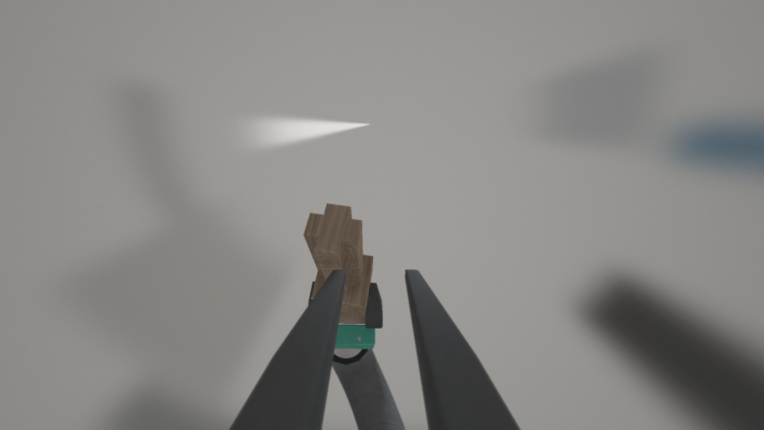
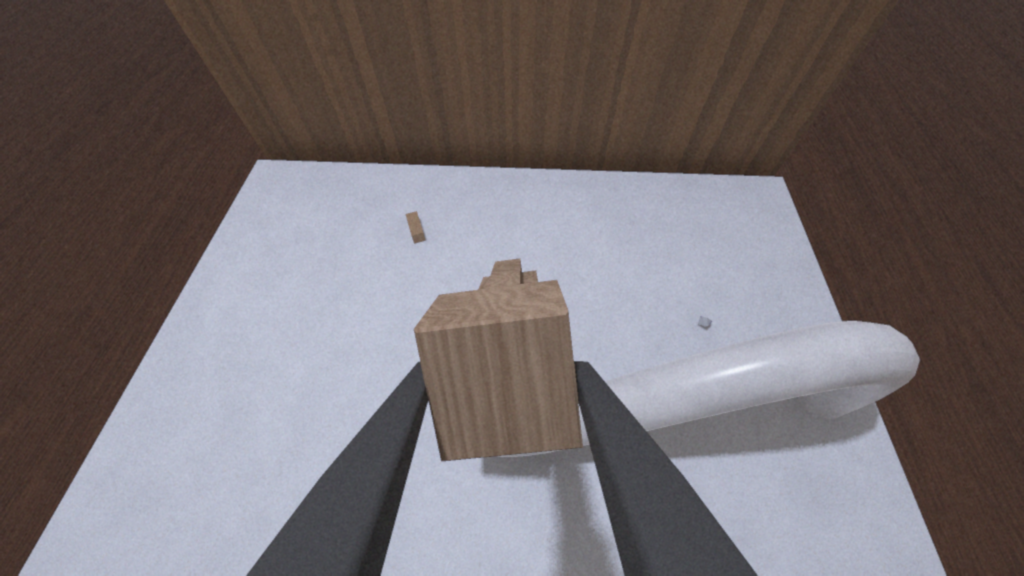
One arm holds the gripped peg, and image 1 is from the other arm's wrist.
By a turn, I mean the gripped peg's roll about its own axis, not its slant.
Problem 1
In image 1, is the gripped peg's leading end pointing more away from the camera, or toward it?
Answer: Toward
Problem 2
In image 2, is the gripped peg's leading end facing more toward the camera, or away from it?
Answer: Away
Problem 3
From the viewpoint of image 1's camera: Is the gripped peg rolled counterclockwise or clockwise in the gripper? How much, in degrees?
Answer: Clockwise, 8 degrees
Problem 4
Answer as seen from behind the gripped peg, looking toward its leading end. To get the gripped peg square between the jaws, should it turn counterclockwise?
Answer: No
